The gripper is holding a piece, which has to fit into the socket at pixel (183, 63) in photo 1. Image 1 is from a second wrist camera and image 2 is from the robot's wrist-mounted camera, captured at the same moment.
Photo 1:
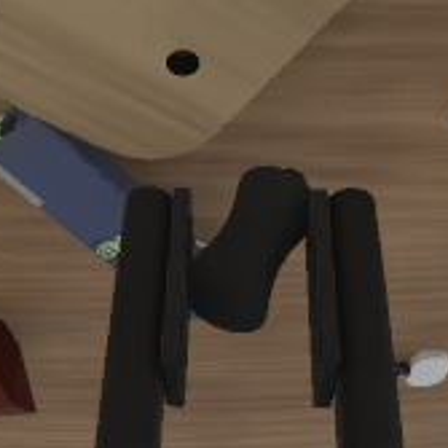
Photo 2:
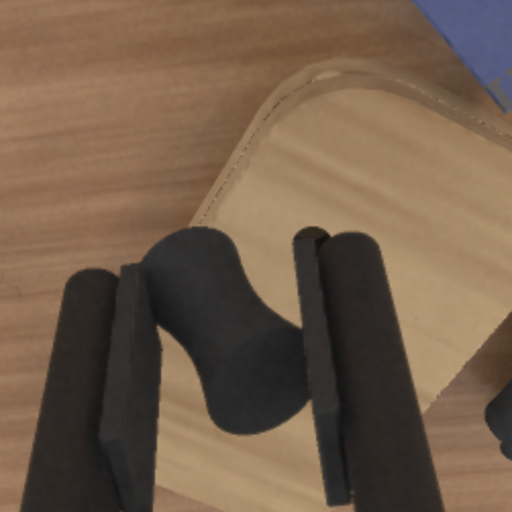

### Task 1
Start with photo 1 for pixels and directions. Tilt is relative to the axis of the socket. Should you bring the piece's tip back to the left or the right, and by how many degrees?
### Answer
The left, 26°
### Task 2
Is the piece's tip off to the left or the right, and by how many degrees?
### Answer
The right, 26°
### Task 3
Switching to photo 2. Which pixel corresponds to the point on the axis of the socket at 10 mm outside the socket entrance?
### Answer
[314, 284]
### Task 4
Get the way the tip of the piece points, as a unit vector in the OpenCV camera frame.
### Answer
[-0.42, -0.51, 0.75]
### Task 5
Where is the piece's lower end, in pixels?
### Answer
[168, 252]
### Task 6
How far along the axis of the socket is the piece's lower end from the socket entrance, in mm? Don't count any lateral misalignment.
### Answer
15.8 mm
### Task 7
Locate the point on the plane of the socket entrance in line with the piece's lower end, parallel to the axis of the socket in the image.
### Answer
[177, 188]
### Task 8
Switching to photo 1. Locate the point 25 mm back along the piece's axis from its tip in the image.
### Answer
[225, 289]
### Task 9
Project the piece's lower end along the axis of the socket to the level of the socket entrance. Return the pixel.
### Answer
[285, 112]
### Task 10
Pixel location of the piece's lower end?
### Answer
[292, 179]
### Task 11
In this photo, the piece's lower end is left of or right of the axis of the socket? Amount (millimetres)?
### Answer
right, 16.6 mm
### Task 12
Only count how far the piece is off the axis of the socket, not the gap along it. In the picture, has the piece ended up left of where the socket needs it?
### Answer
No
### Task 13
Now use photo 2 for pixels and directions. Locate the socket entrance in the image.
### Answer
[312, 243]
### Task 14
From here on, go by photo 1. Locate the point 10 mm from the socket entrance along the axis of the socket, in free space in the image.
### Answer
[182, 104]
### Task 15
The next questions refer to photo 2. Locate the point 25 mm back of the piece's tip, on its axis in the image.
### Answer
[260, 373]
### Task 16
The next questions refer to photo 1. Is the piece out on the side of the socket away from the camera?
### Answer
Yes
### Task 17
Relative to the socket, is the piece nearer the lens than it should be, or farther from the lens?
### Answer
Farther
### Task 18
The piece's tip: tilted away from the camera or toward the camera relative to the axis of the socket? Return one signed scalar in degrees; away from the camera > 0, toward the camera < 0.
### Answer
6
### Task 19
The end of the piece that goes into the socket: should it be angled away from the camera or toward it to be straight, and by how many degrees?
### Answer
Toward the camera, 6°
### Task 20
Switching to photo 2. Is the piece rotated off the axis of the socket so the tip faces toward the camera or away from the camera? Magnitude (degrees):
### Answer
0°
